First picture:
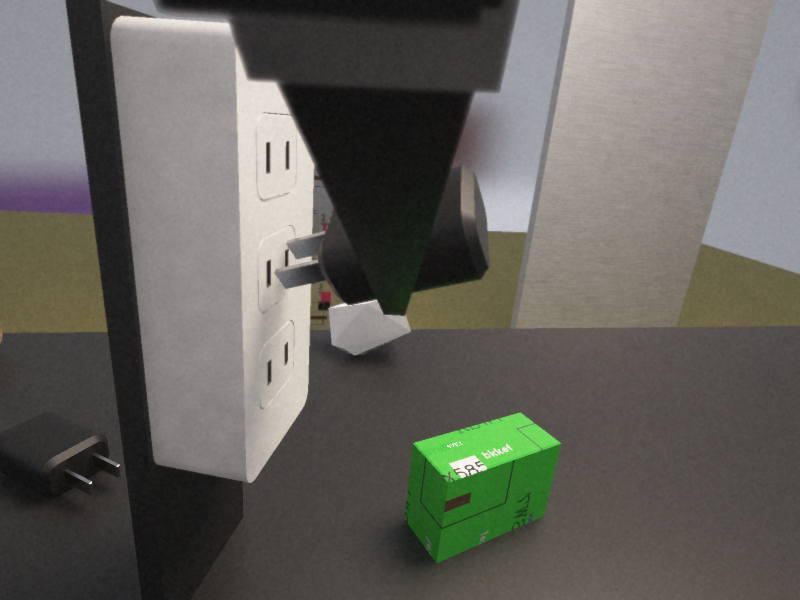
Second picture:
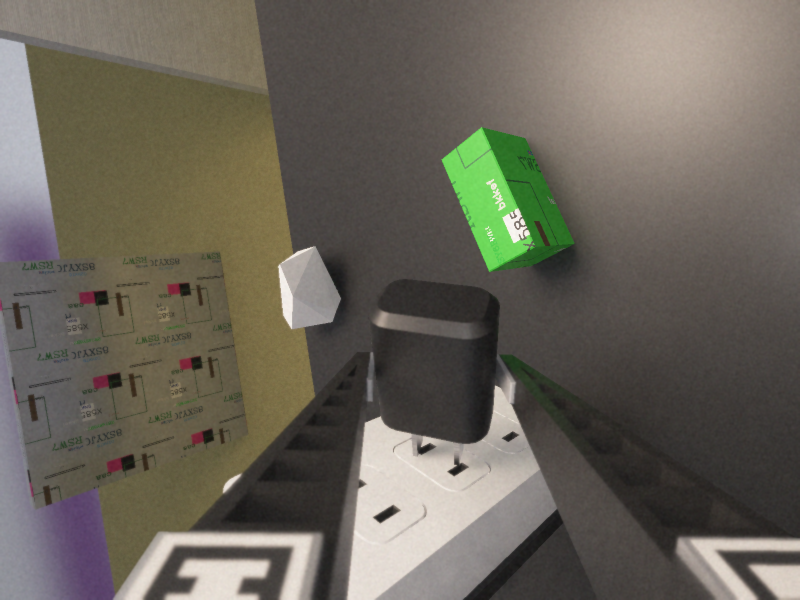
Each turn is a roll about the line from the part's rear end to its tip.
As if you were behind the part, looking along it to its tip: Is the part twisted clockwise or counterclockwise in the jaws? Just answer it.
Clockwise
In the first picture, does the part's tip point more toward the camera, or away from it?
Away
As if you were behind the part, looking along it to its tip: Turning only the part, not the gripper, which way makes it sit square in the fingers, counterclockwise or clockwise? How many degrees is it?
Counterclockwise, 18°
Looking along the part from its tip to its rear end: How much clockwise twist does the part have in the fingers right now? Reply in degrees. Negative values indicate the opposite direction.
-18
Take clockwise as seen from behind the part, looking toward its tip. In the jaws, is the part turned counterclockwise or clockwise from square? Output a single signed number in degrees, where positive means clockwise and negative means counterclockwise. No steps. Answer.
18
